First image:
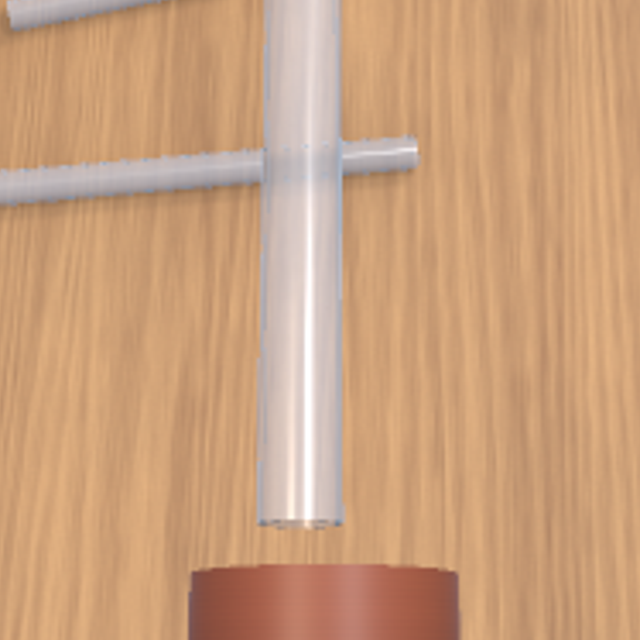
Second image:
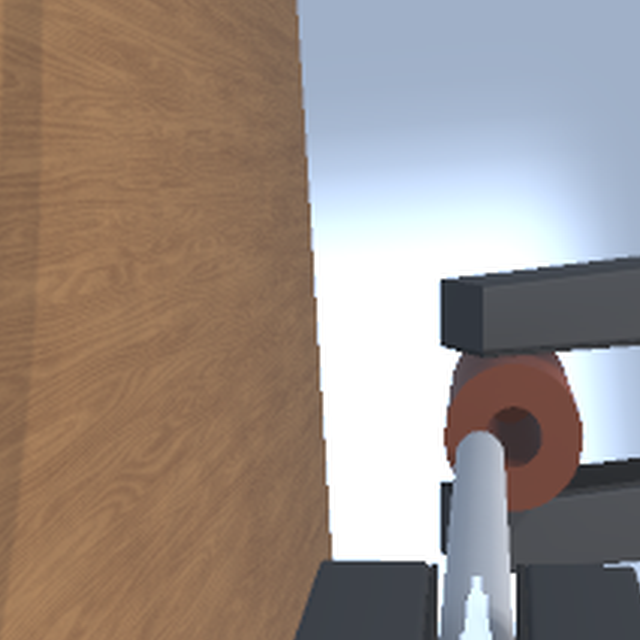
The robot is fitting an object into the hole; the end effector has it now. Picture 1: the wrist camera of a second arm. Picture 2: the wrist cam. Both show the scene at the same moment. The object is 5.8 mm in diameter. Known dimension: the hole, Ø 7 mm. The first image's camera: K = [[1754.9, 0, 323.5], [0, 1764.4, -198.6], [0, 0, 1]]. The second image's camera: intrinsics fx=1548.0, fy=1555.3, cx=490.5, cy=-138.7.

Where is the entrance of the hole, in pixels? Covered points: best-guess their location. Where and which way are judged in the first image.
(323, 574)
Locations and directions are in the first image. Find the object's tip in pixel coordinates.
(299, 523)
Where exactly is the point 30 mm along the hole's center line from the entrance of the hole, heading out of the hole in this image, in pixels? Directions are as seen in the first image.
(323, 116)
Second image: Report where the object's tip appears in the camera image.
(479, 456)
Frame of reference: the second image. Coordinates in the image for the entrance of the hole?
(513, 436)
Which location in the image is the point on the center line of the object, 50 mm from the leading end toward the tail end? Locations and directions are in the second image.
(477, 570)
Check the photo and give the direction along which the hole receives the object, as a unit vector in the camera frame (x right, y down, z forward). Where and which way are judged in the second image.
[0.00, 0.18, 0.98]
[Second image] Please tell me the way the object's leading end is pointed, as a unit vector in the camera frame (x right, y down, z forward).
[0.00, 0.18, 0.98]
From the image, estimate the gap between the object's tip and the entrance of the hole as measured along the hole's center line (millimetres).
3.4 mm
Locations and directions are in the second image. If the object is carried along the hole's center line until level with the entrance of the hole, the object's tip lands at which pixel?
(480, 451)
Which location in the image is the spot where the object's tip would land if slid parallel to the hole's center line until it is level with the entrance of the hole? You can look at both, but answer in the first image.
(299, 579)
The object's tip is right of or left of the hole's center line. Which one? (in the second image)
Left
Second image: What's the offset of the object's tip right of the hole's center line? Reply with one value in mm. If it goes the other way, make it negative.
-4.1
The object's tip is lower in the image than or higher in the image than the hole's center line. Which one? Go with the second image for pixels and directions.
Lower
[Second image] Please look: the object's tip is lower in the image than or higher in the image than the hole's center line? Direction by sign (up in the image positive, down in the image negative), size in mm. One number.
-1.6
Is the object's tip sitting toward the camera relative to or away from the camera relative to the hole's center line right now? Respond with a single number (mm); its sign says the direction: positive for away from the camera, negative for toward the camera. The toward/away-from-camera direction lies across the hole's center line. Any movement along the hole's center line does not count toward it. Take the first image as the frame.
4.1
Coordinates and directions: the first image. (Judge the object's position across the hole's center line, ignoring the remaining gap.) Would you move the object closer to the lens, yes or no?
Yes
